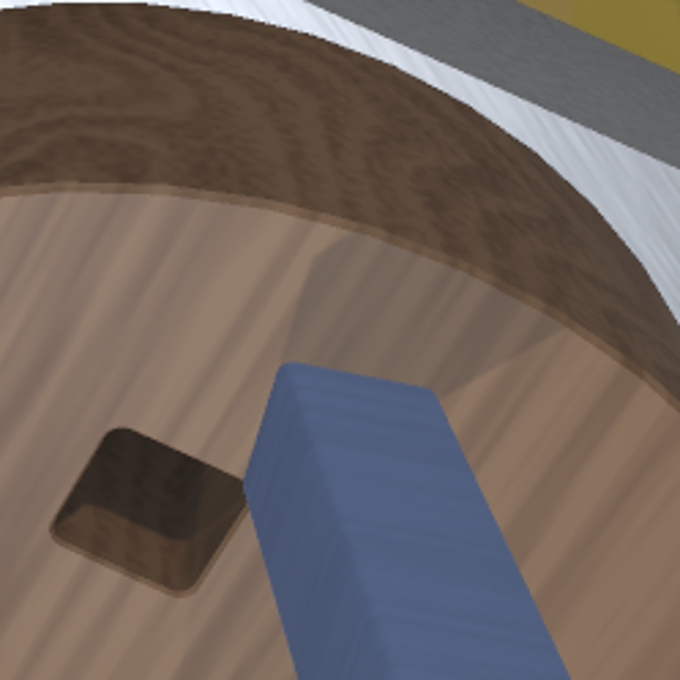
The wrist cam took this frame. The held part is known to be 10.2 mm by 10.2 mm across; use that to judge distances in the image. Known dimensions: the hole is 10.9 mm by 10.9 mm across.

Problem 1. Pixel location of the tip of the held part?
x=338, y=442
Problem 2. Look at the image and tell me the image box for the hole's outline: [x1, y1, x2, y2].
[47, 424, 257, 600]
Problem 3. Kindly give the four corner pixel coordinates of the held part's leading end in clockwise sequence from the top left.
x=280, y=358, x=441, y=390, x=395, y=524, x=238, y=493
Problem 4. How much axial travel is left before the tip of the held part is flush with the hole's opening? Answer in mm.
7.3 mm
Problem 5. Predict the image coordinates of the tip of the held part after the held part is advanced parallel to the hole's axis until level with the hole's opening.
x=322, y=366
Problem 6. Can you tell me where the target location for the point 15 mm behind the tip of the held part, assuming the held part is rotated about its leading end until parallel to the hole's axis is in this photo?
x=381, y=634
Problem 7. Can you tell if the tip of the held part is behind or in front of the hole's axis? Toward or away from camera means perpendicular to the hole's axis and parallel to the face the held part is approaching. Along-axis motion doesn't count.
in front
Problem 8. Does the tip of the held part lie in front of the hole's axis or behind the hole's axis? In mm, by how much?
in front, 11.2 mm
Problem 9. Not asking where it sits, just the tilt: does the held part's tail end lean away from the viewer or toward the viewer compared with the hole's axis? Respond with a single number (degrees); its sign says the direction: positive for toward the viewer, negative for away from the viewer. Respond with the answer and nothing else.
0
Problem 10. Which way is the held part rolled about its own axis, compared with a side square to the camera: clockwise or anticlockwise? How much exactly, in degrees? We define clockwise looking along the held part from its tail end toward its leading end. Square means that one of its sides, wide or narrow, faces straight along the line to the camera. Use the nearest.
clockwise, 33°
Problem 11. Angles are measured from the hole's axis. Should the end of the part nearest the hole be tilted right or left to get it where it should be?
right
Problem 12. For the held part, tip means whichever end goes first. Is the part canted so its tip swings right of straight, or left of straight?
Left
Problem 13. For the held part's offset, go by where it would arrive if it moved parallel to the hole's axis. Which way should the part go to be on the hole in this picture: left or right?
left
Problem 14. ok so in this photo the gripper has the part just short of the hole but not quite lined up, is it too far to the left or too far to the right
too far to the right
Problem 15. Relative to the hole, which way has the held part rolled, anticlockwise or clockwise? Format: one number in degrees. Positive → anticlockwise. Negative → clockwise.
+12
